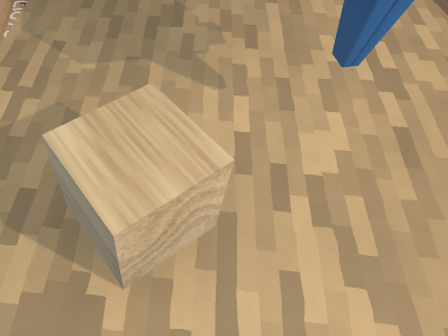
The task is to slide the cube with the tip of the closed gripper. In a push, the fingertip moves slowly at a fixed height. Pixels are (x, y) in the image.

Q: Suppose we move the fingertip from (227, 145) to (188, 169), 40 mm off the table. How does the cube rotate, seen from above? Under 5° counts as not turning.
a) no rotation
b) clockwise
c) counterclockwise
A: b
